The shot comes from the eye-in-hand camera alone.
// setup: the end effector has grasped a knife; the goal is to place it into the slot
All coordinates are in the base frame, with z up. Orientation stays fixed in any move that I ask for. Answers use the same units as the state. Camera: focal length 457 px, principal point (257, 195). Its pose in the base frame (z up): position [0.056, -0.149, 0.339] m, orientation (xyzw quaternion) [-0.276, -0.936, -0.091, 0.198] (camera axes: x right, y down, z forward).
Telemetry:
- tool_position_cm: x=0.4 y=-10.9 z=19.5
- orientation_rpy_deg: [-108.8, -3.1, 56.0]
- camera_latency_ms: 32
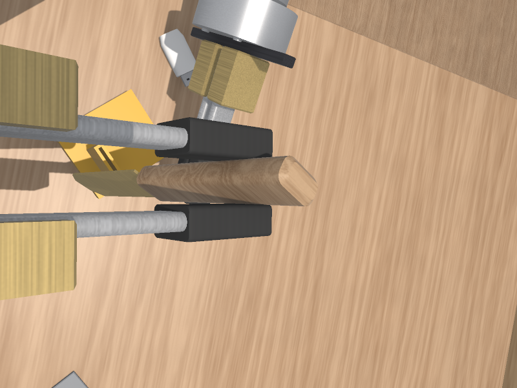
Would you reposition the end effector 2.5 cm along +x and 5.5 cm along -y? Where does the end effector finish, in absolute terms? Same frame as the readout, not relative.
x=2.9 y=-16.4 z=19.5
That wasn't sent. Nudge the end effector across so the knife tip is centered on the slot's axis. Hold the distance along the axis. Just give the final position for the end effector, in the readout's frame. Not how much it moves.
x=-1.6 y=-11.0 z=19.5
